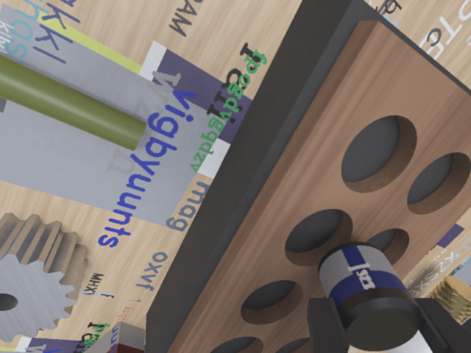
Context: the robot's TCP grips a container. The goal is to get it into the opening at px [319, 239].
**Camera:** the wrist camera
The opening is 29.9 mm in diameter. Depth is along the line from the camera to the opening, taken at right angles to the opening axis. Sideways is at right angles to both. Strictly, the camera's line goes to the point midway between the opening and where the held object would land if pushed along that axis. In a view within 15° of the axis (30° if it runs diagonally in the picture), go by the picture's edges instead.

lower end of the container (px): (349, 263)
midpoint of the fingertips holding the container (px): (369, 302)
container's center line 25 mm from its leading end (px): (377, 321)
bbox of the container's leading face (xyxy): [321, 242, 377, 282]
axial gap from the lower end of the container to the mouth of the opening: 5.9 mm
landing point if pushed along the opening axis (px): (340, 252)
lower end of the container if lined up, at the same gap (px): (327, 250)

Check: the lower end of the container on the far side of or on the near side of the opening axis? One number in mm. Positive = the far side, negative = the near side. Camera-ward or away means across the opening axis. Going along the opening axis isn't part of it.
15.6

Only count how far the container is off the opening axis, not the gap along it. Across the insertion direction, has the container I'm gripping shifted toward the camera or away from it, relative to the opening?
It has shifted away from the camera.

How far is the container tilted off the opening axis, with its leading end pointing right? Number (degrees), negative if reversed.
11

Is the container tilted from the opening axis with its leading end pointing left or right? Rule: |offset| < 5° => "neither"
right

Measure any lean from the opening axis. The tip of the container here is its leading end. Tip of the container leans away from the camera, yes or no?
Yes
